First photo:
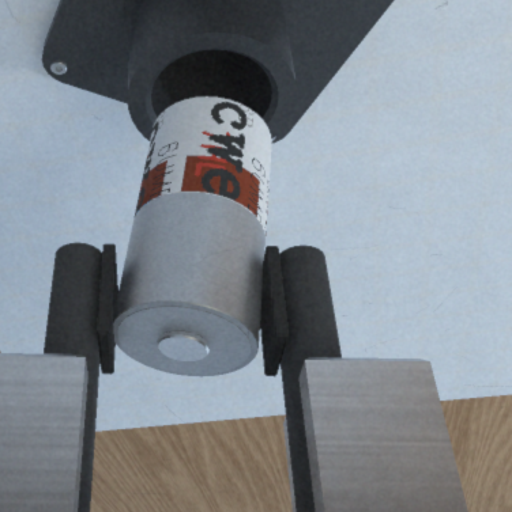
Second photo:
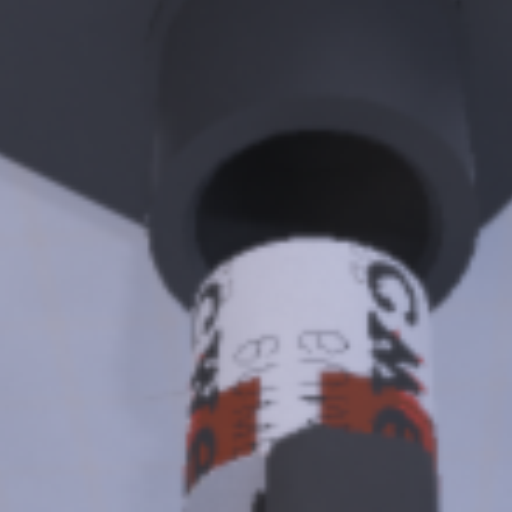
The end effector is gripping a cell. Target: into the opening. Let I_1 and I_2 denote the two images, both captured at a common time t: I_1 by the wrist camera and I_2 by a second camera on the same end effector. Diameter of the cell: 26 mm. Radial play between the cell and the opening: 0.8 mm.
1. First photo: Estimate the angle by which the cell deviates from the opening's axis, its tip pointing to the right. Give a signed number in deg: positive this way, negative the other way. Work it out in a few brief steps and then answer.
Tip at (211, 140)
50 mm back along its center line: (183, 343)
If it were straight, that would be at (222, 344)
The difference has a component of 38.4 px to the left
At about 5.75 px/mm, that's 38.4 / 5.75 = 6.7 mm
Its rear end leans asin(6.7 / 50) = 8° that way, so its tip points to the right
So: +8
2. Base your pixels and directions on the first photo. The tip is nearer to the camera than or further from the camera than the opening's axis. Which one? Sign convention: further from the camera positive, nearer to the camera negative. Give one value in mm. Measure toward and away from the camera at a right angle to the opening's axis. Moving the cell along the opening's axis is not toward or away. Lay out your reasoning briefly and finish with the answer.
The first photo: tip at (211, 140), opening at (211, 101)
The second photo: tip at (310, 316), opening at (312, 236)
Let g be the gap along the axis, d the offset away from the first photo's camera, and s the offset to the right in the first photo
s ≈ -0.5 mm
In the first photo it looks 8.3 mm out along the axis: 0.67 g + 0.74 d = 8.3
In the second photo it looks -0.6 mm across the axis (right is positive): 0.99 d + 0.15 s = -0.6
Solving: g = 13.0 mm, d = -0.5 mm
So: -0.5
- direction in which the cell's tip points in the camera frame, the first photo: [0.15, -0.77, 0.62]
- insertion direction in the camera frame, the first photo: [0.02, -0.77, 0.63]
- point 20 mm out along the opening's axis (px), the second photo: (317, 358)
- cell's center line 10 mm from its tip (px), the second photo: (310, 389)
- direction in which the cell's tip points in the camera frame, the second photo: [0.03, -0.85, 0.53]
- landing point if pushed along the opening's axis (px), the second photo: (307, 239)
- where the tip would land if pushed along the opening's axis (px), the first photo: (209, 100)
